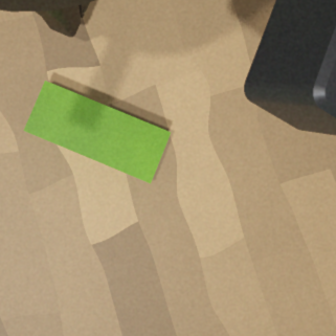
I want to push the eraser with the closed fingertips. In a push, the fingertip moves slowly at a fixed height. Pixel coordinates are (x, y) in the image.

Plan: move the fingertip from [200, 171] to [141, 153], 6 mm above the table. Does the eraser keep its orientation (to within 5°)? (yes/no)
yes
